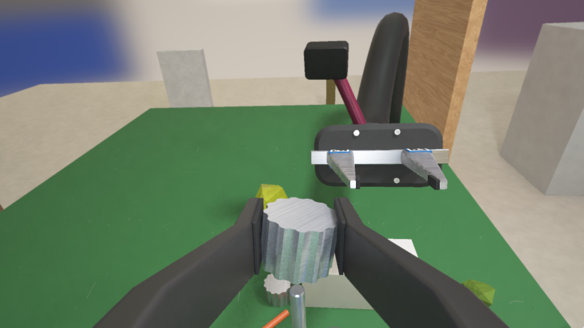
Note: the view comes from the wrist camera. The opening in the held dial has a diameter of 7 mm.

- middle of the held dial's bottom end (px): [295, 259]
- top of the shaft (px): [297, 289]
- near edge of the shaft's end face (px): [297, 295]
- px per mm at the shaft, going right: 2.3
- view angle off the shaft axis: 37.8 deg
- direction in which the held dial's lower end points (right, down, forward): [-0.10, 0.95, 0.29]
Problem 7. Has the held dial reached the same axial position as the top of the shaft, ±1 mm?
no
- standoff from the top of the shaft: 14 mm
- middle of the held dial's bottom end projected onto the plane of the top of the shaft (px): [297, 281]
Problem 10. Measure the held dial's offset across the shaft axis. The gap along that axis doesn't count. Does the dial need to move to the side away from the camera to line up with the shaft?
No
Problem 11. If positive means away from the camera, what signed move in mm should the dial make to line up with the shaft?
-4 mm
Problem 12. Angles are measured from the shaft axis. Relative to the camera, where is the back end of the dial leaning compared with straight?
Away from the camera
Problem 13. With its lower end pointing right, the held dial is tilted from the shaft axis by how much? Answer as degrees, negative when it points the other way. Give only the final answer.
-9.0
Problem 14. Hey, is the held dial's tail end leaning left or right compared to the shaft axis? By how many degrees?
right, 9.0 deg
